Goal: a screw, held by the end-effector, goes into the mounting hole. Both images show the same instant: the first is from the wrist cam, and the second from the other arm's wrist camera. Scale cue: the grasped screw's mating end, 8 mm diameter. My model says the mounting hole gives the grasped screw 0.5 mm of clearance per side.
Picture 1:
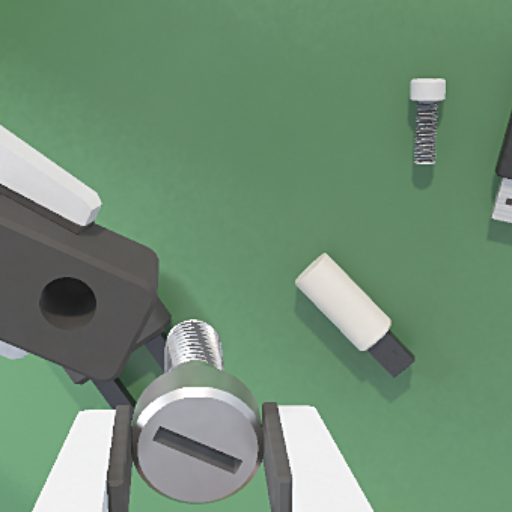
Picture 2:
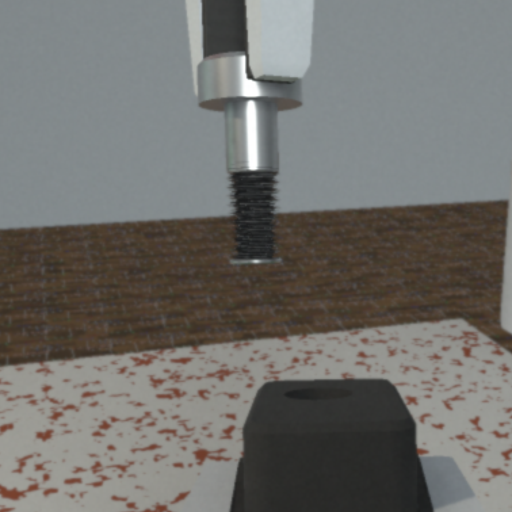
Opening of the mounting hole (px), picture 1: (68, 303)
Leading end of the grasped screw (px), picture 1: (193, 344)
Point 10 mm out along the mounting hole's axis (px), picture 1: (60, 329)
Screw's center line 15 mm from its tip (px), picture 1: (195, 392)
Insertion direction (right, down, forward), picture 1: [-0.01, -0.34, 0.94]
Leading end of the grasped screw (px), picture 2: (255, 263)
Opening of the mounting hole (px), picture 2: (318, 393)
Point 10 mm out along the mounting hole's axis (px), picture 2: (317, 317)
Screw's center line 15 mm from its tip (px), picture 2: (252, 161)
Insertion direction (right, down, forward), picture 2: [0.02, 1.00, 0.08]
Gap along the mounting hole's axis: 1.68 cm
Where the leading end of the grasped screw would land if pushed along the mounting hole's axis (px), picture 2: (258, 375)
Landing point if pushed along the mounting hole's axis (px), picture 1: (191, 300)
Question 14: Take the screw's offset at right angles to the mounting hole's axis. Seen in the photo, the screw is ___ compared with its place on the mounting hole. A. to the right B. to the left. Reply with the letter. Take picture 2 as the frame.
B
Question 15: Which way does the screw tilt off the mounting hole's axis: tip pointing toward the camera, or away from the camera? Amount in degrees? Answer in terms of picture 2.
0 deg
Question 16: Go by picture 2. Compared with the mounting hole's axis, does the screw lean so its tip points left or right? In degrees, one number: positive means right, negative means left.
0
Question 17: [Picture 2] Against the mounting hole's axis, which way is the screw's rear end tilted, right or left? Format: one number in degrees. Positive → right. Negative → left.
0
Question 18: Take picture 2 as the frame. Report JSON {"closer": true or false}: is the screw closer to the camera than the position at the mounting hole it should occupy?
{"closer": false}
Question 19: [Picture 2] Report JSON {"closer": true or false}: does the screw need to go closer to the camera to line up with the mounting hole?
{"closer": true}
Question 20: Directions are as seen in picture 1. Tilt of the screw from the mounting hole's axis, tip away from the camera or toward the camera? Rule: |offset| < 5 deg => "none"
none
